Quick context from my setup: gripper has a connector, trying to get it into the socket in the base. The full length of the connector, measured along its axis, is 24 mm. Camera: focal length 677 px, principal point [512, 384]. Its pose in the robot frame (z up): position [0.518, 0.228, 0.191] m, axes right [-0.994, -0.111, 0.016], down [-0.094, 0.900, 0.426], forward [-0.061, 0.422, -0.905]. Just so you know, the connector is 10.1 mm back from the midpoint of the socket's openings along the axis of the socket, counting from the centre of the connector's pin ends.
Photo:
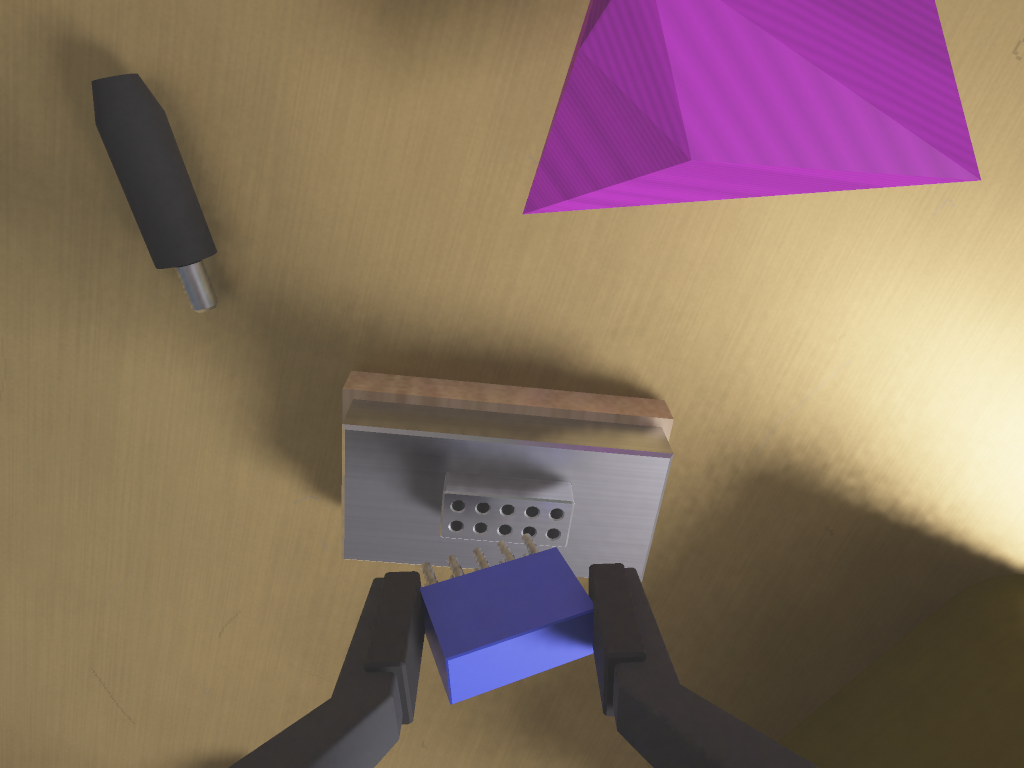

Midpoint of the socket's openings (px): [506, 520]
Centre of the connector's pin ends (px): [477, 561]
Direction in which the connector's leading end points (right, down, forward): [-0.37, -0.45, 0.81]
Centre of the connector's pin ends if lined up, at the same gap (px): [506, 552]
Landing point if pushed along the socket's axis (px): [479, 529]
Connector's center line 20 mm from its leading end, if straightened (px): [474, 640]
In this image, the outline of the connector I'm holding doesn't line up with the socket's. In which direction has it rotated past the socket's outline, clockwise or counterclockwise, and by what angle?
Counterclockwise, 8°.
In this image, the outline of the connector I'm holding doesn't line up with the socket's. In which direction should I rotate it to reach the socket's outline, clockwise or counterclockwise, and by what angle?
Clockwise, 8°.
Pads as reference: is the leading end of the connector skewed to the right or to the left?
Left
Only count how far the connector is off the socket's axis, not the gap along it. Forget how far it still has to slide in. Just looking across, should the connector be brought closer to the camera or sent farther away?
closer
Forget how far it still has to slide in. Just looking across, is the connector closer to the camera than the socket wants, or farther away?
farther away
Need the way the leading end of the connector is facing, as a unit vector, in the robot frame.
[0.36, -0.02, -0.93]
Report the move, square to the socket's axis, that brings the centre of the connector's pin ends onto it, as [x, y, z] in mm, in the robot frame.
[-5.4, -2.7, 0.0]
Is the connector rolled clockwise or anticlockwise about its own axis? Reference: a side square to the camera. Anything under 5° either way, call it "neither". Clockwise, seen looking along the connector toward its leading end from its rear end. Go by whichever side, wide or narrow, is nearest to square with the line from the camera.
Clockwise
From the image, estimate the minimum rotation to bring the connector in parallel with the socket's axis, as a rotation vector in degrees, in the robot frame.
[1, 21, 0]
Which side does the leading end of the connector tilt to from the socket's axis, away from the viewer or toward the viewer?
Toward
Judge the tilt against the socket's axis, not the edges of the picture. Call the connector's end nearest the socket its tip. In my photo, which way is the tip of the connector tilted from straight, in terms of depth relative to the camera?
Toward the camera
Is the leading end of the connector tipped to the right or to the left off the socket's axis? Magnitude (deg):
Left, 21°
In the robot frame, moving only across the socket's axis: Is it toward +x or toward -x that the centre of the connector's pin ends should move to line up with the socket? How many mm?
-x, 5.4 mm
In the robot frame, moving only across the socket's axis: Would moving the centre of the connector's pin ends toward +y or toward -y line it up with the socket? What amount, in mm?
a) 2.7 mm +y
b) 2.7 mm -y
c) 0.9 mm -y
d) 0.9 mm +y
b
